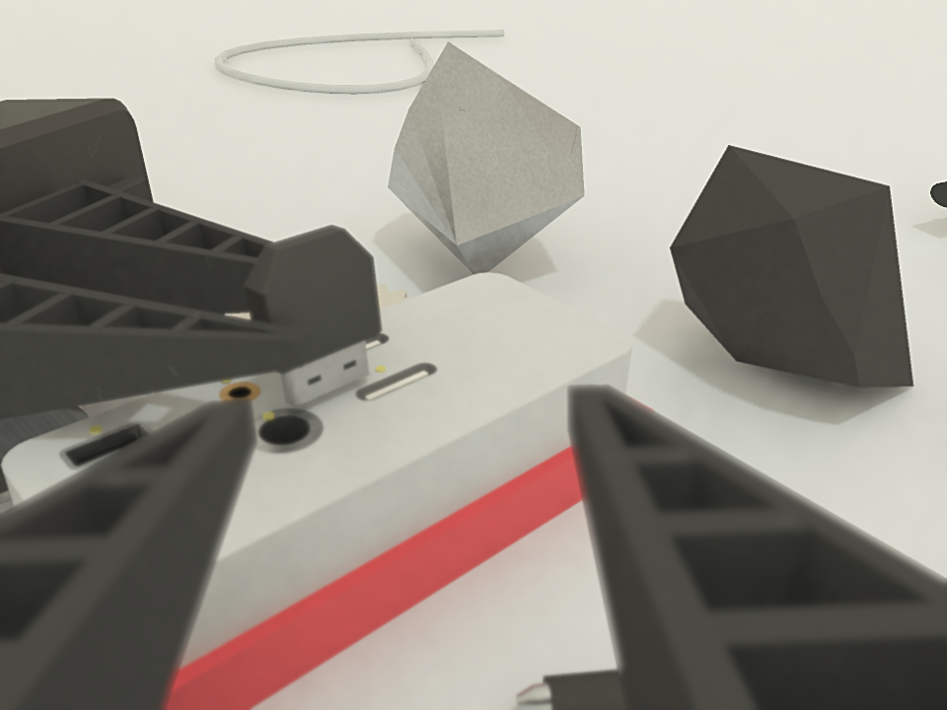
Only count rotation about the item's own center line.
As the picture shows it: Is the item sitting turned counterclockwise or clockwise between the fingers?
clockwise
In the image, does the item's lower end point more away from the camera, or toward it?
away
